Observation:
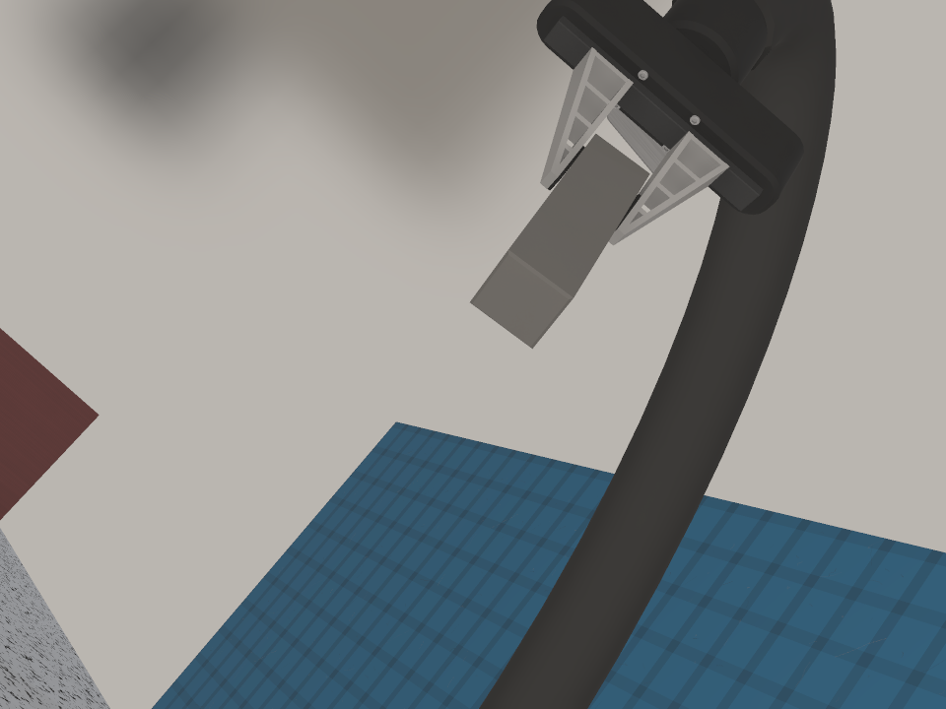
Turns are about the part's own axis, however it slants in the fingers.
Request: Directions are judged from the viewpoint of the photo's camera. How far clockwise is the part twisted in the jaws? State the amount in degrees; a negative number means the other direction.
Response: -5
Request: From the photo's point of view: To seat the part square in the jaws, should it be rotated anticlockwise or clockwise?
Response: clockwise
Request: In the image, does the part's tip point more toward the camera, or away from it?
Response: toward
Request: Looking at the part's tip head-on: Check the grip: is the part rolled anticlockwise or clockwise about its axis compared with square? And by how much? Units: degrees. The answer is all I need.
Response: 5° anticlockwise
